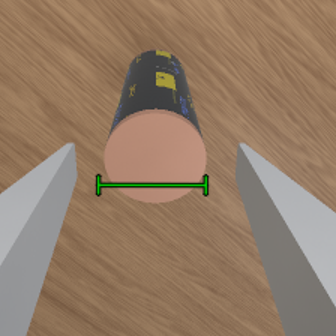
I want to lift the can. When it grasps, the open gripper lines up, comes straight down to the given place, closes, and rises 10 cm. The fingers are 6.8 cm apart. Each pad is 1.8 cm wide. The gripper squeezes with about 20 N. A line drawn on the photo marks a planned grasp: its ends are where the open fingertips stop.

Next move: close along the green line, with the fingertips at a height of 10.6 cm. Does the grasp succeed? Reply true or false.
false
